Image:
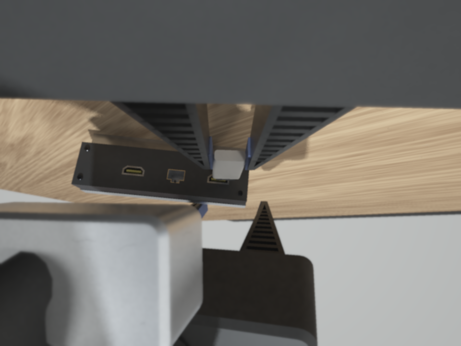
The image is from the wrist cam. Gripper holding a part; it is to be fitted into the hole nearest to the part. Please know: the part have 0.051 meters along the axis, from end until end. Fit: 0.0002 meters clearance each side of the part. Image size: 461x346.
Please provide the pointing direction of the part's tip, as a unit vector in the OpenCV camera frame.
[-0.07, 0.27, 0.96]
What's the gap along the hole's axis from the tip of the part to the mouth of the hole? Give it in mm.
Hard to tell from this far: probably 0 to 10 mm. A closer look would help.
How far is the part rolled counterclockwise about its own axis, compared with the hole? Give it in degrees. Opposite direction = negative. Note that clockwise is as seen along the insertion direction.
4
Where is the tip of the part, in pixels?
(225, 177)
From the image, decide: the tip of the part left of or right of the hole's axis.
right
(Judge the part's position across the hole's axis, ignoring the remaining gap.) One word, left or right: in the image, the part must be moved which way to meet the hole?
left
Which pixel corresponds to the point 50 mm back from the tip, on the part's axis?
(229, 155)
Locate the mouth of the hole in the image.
(218, 179)
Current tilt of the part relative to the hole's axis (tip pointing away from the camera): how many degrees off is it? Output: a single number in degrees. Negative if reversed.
1
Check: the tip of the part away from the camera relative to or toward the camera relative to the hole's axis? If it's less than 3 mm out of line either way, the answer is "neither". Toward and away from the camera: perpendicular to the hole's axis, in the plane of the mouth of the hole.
neither
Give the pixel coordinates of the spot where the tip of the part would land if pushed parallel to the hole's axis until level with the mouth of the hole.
(225, 179)
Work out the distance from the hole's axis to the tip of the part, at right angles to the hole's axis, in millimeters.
5 mm
